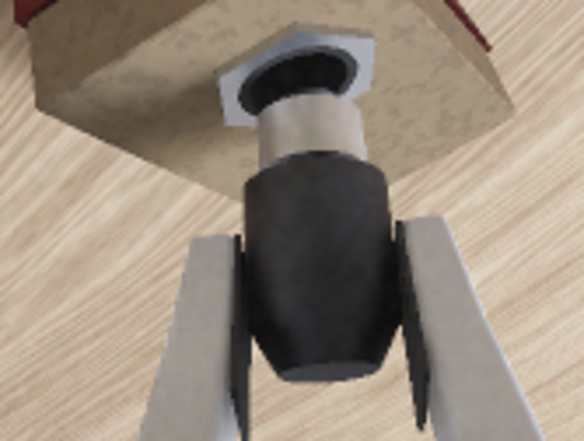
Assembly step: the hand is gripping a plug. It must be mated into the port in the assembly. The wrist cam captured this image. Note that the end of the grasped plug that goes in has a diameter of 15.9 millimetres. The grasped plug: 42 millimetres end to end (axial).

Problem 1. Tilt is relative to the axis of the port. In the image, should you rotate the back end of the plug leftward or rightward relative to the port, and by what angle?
Rightward, 12°

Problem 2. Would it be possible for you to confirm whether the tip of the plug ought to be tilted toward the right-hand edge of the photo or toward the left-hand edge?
It ought to be tilted toward the left-hand edge.
